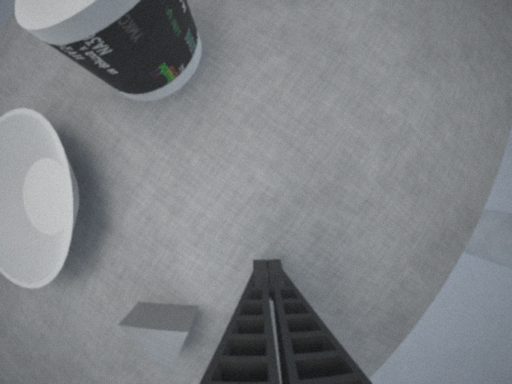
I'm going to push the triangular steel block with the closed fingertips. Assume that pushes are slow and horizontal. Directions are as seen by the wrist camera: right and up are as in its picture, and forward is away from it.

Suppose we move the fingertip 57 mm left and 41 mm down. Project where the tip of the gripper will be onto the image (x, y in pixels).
(176, 322)

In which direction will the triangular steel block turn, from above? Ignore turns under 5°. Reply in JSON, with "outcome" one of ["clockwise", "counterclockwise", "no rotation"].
{"outcome": "clockwise"}

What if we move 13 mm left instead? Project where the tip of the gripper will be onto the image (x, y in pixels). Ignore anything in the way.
(243, 264)
